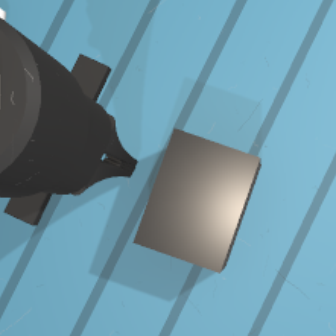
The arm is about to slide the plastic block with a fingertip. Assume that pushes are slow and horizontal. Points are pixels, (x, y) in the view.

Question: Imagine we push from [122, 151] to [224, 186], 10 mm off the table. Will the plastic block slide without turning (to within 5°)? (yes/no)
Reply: no
